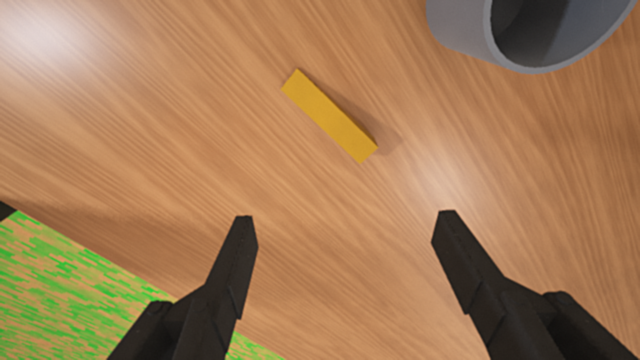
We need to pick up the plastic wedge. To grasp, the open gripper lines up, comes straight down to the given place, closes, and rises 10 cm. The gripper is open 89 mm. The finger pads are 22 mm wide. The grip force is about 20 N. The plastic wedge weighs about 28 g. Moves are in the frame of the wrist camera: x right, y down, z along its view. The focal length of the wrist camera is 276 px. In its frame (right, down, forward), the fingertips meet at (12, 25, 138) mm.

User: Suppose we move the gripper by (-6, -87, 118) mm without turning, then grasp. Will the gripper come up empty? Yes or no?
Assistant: Yes

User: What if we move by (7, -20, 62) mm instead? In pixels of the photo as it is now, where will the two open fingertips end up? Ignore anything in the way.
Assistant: (285, 188) and (408, 184)

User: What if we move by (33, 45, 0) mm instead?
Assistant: (320, 320) and (499, 316)

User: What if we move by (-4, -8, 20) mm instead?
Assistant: (256, 210) and (412, 206)

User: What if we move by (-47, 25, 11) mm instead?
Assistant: (173, 275) and (338, 270)

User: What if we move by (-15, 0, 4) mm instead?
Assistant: (227, 230) and (400, 225)

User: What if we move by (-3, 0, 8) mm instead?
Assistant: (253, 228) and (421, 224)

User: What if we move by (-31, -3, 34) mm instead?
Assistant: (219, 217) and (362, 213)
